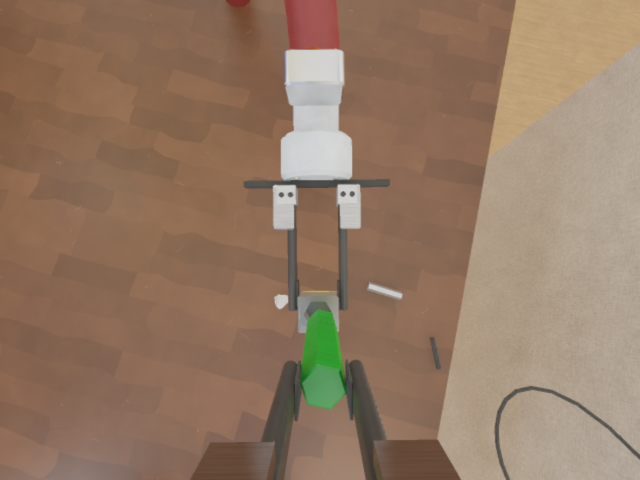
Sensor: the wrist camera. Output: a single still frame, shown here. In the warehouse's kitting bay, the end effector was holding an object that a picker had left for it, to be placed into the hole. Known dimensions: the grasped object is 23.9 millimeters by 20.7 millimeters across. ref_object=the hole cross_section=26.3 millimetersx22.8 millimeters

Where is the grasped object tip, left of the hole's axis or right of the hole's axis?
Right
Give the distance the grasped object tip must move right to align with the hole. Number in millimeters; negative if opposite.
-3
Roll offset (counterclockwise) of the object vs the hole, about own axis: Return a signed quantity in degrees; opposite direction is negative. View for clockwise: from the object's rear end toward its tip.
-14
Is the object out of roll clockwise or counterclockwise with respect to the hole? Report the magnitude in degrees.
Clockwise, 14°
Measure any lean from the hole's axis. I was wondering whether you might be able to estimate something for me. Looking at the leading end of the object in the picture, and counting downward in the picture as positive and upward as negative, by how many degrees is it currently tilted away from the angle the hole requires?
-2°
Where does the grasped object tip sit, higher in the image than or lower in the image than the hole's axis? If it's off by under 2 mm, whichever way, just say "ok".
ok
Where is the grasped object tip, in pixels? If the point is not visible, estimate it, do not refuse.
(322, 323)
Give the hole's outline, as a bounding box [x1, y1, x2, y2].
[304, 301, 332, 327]
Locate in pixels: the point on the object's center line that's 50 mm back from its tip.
(322, 346)
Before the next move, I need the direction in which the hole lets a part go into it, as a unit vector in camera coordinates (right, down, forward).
[0.00, 0.00, 1.00]
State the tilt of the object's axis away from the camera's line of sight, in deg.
17°
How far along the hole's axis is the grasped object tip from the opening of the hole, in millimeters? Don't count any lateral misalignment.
Can't tell exactly from nearly end-on: about 8 to 38 mm. A side view would settle it.
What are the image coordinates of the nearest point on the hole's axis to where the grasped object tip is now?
(317, 322)
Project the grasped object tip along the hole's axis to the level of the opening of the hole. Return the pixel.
(322, 314)
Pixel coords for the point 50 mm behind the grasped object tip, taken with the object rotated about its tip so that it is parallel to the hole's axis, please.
(322, 343)
